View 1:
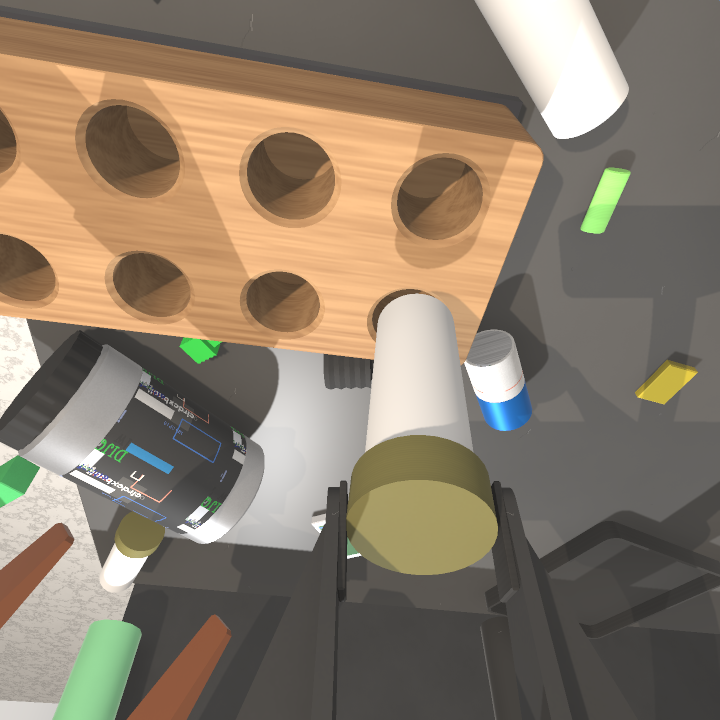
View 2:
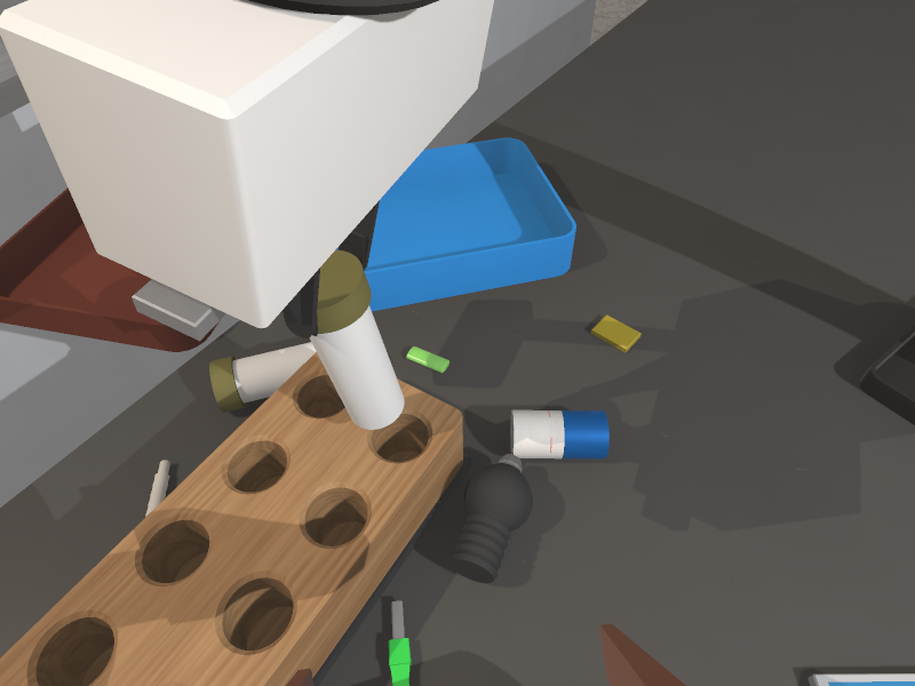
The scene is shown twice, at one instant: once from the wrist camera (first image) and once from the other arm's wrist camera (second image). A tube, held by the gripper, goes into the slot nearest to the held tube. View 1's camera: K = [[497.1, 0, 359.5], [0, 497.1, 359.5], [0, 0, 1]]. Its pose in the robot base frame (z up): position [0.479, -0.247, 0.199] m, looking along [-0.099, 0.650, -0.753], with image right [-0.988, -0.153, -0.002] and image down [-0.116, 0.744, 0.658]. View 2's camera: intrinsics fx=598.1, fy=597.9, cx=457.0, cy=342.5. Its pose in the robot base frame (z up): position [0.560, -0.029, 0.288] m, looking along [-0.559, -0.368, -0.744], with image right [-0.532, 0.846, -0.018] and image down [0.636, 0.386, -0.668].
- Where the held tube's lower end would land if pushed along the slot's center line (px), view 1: (411, 299)
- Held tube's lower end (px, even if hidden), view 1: (415, 326)
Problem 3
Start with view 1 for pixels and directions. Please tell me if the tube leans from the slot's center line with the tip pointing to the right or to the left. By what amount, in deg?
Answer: 3° right
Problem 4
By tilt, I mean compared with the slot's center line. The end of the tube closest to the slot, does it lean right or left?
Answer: It leans right.
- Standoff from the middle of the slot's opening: 16.0 mm
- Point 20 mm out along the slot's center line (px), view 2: (395, 409)
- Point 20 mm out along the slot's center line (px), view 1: (412, 357)
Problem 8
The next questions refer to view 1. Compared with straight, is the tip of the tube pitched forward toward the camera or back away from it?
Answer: The tip is pitched back away from the camera.
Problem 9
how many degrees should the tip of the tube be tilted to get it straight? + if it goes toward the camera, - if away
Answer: +7°
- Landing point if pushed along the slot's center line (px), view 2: (381, 426)
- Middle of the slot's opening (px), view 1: (408, 322)
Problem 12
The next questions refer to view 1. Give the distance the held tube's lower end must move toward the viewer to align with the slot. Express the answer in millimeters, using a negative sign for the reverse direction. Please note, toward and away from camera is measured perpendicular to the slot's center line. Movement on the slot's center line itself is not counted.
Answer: -10.0
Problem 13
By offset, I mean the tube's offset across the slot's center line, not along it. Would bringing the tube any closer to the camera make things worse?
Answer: Yes
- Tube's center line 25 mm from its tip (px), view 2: (362, 374)
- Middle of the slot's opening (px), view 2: (399, 434)
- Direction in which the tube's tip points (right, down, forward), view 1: [0.08, -0.57, 0.82]
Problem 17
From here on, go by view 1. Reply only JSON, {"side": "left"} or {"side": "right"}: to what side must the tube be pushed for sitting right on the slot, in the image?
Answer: {"side": "left"}
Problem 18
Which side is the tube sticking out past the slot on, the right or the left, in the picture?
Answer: right
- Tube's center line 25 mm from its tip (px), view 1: (416, 369)
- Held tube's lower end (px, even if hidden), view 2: (377, 406)
